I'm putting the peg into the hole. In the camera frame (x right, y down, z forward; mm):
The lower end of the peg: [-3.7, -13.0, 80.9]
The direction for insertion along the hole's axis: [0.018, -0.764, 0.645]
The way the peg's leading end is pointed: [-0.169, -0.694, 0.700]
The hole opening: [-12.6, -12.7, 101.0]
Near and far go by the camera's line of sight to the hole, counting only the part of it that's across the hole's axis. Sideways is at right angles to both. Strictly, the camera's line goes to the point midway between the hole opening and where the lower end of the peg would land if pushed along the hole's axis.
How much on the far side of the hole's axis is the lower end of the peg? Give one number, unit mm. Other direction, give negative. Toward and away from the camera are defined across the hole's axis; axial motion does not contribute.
-16.8

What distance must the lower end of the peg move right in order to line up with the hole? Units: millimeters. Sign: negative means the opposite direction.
-6.7

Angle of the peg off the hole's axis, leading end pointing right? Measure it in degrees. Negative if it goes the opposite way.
-10

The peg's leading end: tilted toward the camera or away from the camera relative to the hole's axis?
away
